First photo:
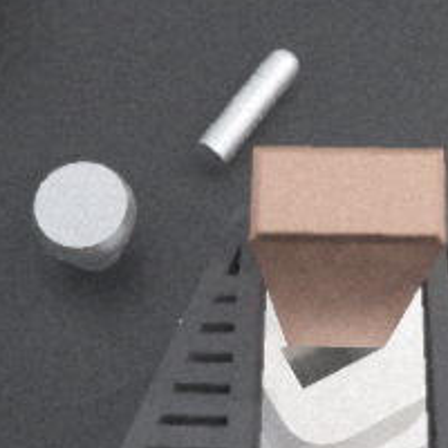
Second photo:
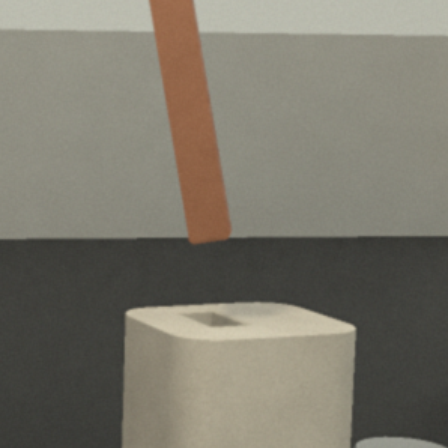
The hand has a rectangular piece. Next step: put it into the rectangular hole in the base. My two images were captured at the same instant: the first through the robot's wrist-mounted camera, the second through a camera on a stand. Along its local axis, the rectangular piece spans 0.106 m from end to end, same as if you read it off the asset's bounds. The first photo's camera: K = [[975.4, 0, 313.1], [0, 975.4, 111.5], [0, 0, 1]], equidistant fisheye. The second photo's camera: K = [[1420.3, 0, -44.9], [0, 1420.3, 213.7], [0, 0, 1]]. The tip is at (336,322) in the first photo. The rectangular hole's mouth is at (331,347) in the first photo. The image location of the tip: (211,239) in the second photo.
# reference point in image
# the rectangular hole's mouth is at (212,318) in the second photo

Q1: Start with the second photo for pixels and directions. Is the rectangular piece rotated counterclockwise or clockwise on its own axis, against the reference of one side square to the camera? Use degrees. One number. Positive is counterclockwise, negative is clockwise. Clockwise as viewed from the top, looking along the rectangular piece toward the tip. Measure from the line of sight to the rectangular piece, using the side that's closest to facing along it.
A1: -3

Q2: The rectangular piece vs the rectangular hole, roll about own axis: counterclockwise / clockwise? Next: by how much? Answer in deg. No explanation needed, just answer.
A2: Clockwise, 30 degrees

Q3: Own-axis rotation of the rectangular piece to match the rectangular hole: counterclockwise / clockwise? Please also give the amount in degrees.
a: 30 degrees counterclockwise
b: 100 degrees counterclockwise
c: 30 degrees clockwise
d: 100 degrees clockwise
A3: a

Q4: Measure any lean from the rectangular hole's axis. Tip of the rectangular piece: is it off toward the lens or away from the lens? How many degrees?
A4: Toward the lens, 4°

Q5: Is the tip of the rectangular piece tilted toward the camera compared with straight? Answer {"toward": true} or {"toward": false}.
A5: {"toward": true}

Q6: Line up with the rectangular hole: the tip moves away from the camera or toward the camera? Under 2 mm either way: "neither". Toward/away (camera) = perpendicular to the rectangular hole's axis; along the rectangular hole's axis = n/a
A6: neither

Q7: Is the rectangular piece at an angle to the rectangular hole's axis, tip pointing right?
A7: Yes

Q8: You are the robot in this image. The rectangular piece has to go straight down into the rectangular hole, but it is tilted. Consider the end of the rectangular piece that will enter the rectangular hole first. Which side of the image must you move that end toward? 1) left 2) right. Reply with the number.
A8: 1
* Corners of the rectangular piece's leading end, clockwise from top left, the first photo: (292,301), (380,303), (380,343), (291,341)
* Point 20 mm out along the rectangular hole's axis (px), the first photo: (338,320)
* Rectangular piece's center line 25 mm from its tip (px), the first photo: (338,305)
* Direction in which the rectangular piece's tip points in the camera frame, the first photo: [0.01, 0.34, 0.94]
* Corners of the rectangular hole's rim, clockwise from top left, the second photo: (175,311), (211,310), (250,324), (212,326)
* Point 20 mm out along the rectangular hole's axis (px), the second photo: (214,243)
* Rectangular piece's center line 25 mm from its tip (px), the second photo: (196,145)
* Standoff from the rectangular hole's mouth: 20.9 mm
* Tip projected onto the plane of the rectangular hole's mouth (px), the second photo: (209,317)
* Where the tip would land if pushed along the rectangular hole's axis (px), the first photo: (328,351)
